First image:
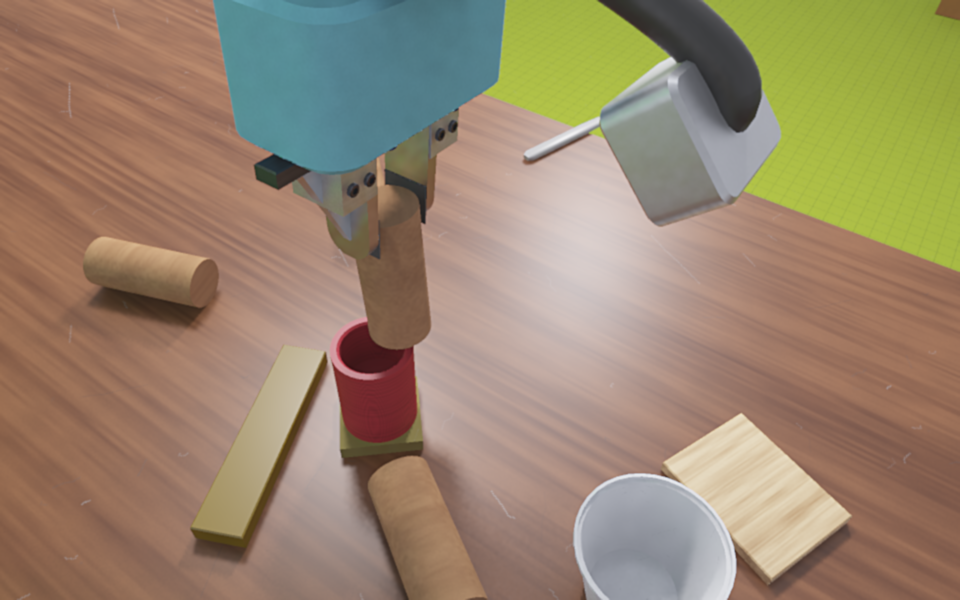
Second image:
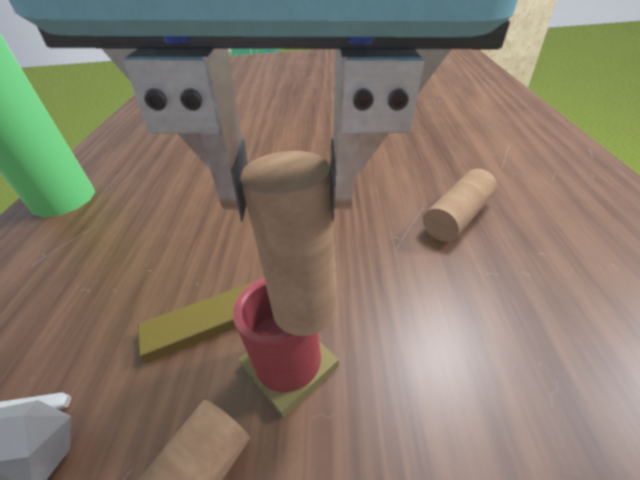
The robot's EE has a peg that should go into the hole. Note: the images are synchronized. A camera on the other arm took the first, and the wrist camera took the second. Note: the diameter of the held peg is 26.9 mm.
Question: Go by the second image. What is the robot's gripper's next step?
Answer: Swing the peg's upper end 3.5° to the near side, pivoting on its leading end. Shift the peg 12.8 mm left and 7.4 mm to the far side. Then guide it straight in.
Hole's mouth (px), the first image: [371, 346]
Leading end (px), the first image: [400, 326]
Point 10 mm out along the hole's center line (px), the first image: [369, 330]
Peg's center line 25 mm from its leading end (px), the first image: [394, 283]
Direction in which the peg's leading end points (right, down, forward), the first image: [0.02, 0.73, 0.68]
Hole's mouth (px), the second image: [273, 305]
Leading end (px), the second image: [305, 308]
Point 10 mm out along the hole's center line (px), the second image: [269, 290]
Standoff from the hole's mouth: 2.8 mm
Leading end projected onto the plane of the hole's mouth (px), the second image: [306, 312]
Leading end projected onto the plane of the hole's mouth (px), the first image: [400, 330]
